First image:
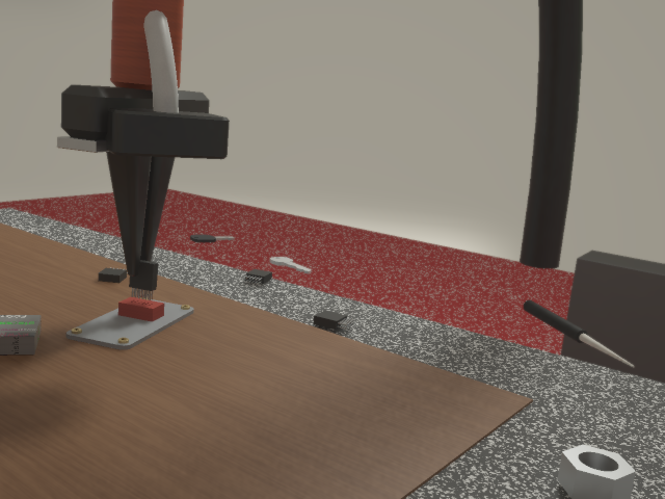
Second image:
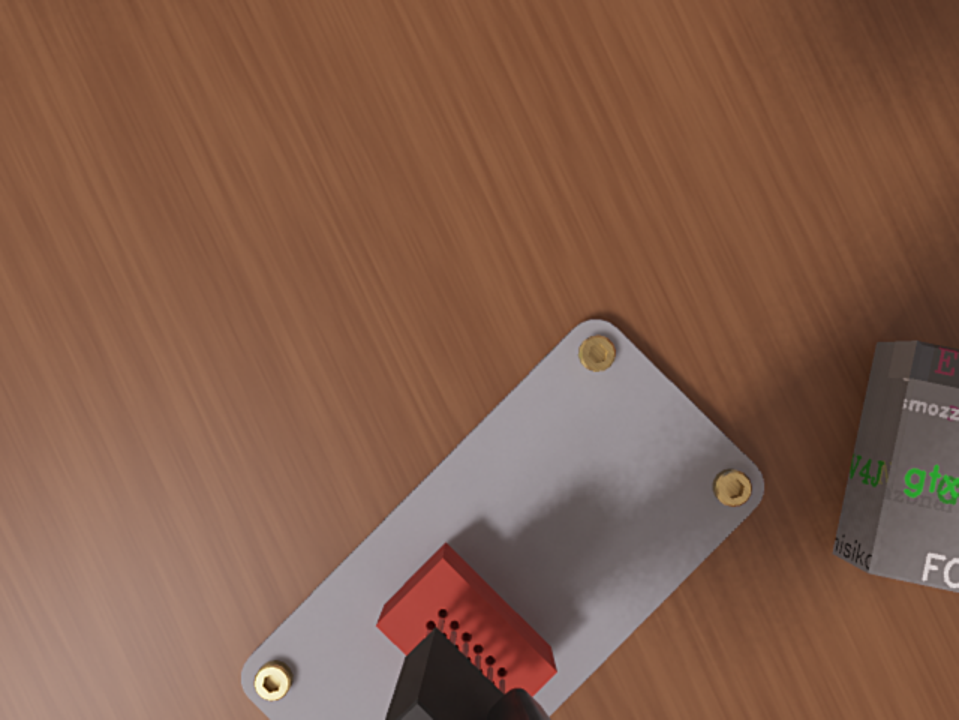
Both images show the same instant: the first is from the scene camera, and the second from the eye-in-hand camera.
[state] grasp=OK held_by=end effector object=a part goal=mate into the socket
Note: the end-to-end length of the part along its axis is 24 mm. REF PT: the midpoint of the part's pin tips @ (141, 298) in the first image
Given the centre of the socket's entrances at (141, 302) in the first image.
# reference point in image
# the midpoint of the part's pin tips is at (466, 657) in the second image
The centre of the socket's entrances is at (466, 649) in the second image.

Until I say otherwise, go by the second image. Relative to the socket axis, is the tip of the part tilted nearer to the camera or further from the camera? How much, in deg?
3.1° nearer
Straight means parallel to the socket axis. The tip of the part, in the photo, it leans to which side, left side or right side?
right
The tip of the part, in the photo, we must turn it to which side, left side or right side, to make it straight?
left
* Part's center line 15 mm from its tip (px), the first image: (143, 275)
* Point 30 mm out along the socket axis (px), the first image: (143, 257)
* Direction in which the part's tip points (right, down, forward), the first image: [-0.11, 0.98, 0.14]
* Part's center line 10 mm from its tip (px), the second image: (460, 696)
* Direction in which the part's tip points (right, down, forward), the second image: [0.05, -0.05, 1.00]
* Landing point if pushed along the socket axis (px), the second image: (466, 649)
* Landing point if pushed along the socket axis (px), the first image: (141, 302)
